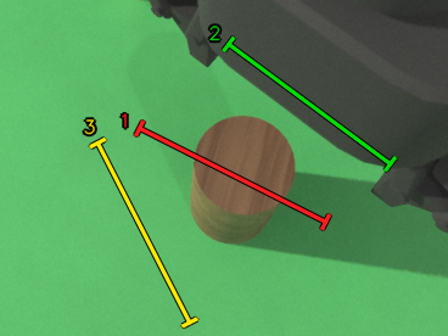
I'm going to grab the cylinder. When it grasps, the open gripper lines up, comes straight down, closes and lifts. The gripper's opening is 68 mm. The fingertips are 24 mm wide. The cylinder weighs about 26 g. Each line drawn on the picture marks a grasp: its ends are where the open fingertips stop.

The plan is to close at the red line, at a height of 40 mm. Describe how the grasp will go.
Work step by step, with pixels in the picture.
Open fingertips: [139, 128] and [325, 221]
Way in: clear.
The fingers overlap it by 17 mm from their tips.
Width at the pads: 30 mm
Once gripped, the pads press on it head-on.
Weight: about 26 g
Center of mass: [236, 185], 1 mm horizontally from the middle of where it's gripped
The pads can hold that.
Answer: It's held firmly, and lifts cleanly.
